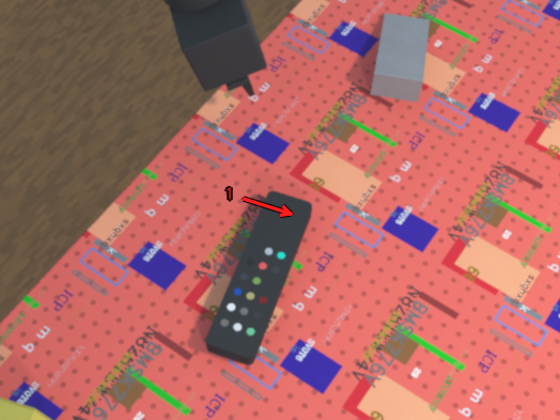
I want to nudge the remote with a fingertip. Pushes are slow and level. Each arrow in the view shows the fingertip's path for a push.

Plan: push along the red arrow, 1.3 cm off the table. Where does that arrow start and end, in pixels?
From (243, 198) to (290, 213)

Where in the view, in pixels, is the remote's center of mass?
(261, 274)

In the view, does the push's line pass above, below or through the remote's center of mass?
Above it

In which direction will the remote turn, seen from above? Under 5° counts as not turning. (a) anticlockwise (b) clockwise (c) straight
b
